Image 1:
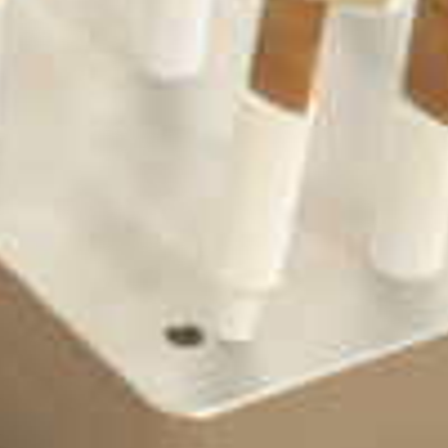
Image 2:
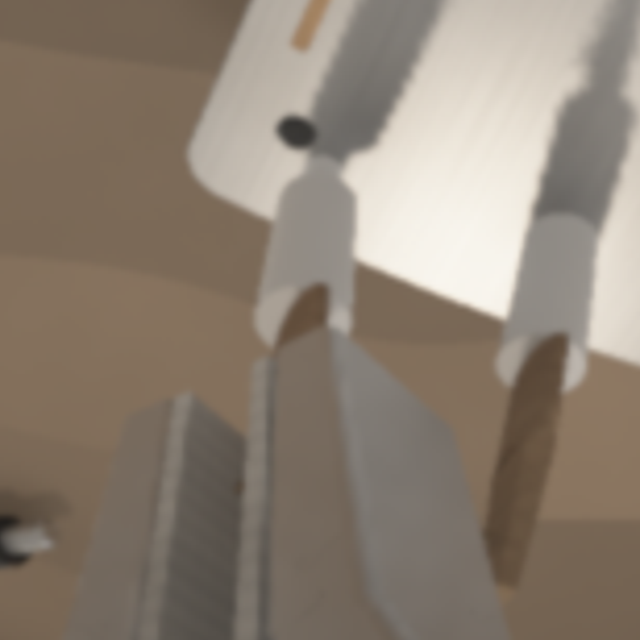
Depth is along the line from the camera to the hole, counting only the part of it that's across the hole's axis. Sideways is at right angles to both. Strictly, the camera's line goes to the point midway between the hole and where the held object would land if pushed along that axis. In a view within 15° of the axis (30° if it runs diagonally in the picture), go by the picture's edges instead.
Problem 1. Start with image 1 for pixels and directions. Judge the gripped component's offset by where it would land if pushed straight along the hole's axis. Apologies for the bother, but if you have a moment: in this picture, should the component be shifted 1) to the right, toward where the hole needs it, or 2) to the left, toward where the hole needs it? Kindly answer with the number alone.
2
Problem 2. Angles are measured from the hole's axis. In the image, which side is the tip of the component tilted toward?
Left
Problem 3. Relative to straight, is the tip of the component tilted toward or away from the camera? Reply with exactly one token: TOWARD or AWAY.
TOWARD
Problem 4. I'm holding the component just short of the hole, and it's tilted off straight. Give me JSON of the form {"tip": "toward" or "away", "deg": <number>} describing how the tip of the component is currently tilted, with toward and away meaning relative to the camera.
{"tip": "toward", "deg": 11.6}
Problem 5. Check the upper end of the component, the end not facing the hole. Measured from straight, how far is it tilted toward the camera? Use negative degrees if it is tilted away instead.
-11.6°
